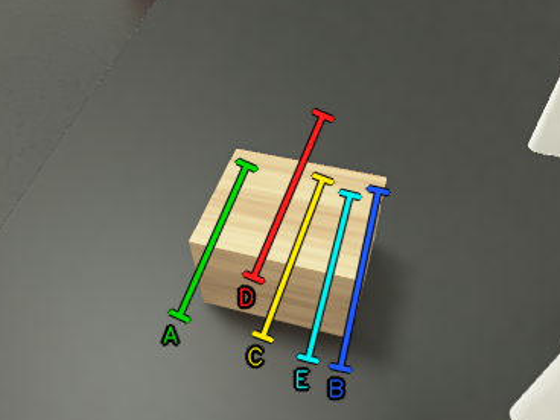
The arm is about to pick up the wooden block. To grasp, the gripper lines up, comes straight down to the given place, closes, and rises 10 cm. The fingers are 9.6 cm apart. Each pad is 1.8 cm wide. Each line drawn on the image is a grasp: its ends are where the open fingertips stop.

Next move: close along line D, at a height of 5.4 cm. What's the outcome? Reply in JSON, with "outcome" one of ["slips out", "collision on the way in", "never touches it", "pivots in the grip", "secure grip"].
{"outcome": "never touches it"}
